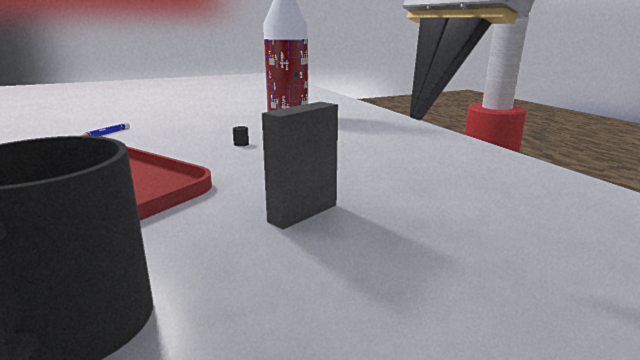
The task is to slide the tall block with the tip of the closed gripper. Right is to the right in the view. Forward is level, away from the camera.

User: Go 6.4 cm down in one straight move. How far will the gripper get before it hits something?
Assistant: All the way
